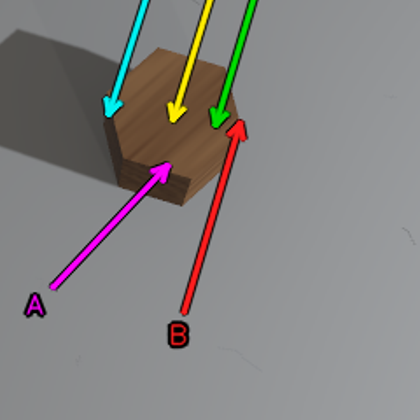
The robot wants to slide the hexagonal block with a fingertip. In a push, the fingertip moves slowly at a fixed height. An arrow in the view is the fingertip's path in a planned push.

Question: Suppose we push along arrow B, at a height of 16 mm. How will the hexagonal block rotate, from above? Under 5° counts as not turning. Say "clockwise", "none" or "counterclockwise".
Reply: counterclockwise
